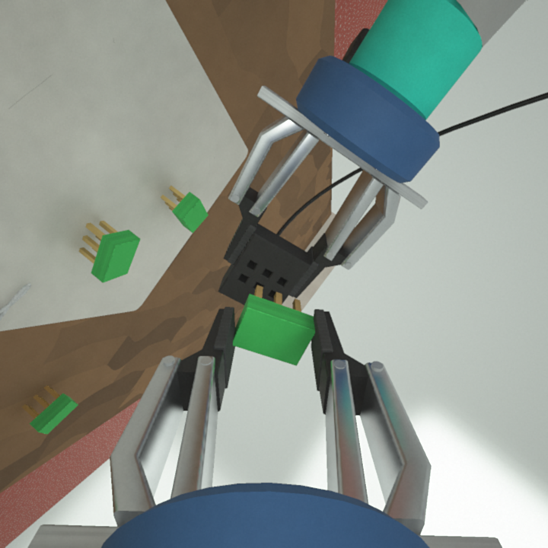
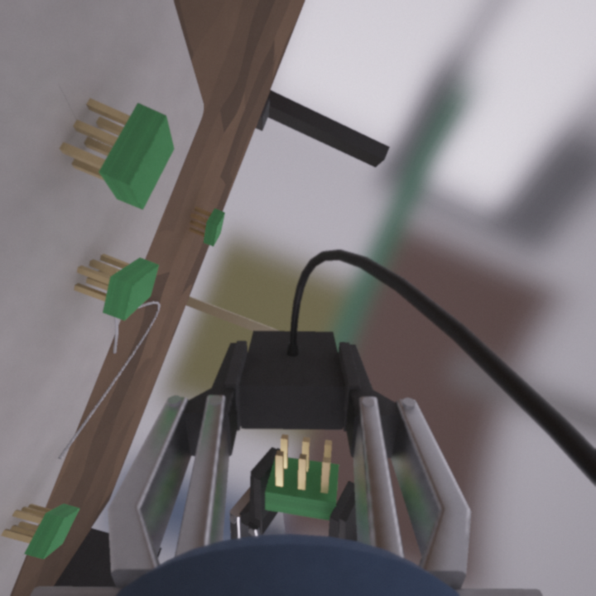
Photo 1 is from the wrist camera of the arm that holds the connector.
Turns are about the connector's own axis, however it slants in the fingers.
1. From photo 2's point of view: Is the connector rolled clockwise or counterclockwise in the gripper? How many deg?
20.6 degrees counterclockwise
